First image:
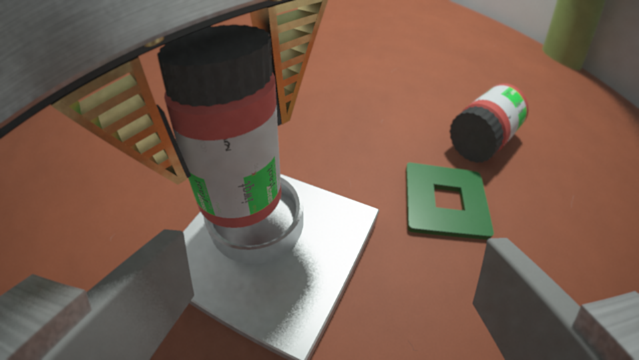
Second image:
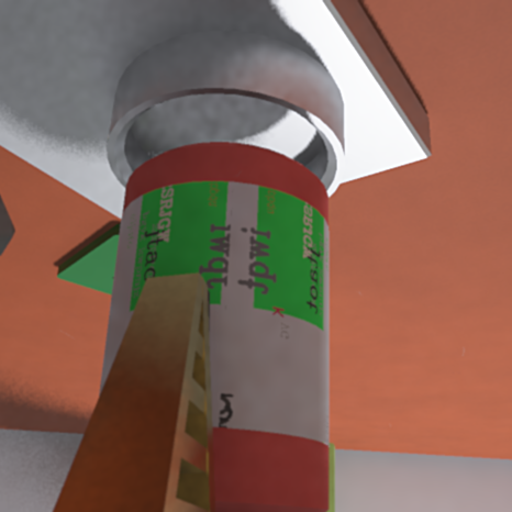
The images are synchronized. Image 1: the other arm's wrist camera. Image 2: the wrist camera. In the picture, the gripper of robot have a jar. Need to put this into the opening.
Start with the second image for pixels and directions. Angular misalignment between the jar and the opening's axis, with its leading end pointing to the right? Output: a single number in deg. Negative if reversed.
-1
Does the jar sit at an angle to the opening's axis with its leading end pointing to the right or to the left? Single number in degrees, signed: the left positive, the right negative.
+1
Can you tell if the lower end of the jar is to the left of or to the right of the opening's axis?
Right
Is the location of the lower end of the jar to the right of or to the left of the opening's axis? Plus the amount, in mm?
0.7 mm right
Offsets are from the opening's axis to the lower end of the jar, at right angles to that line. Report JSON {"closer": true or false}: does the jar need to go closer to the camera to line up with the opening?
{"closer": false}
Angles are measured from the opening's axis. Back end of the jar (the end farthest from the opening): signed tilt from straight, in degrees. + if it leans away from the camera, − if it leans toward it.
2°
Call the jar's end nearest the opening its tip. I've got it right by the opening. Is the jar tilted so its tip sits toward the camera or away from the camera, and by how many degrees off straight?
Tip toward the camera, 2°
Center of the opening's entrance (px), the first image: x=252, y=206
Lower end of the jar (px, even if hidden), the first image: x=239, y=196
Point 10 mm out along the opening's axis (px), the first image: x=248, y=190
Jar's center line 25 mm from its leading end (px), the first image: x=230, y=149
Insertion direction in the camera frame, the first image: [-0.01, 0.69, 0.73]
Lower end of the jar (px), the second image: x=227, y=192
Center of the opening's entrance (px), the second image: x=225, y=169
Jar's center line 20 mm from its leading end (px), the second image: x=220, y=299
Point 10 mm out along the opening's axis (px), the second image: x=221, y=216
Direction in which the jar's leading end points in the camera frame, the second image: [0.06, -0.94, 0.33]
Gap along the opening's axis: 7.7 mm
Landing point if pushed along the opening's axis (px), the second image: x=230, y=156
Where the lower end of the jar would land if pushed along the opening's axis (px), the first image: x=242, y=208
